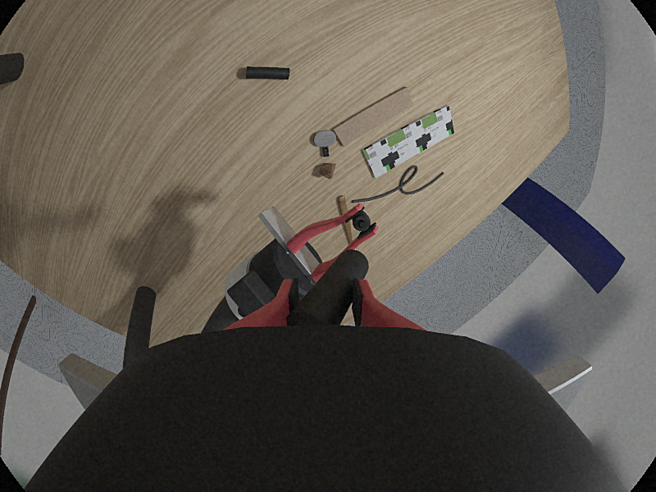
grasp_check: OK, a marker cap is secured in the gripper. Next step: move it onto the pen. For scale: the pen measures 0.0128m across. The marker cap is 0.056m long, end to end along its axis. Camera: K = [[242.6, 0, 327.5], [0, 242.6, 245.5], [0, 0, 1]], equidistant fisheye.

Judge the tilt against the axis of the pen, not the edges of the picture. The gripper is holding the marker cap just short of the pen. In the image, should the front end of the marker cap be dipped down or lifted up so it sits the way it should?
down
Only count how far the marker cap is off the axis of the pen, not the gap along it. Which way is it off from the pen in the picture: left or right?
Left
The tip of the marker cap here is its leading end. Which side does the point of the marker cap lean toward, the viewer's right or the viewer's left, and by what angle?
The viewer's right, 16°
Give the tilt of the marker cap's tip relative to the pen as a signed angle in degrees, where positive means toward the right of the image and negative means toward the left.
+16°
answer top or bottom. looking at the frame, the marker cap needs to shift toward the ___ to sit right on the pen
top
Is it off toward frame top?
No
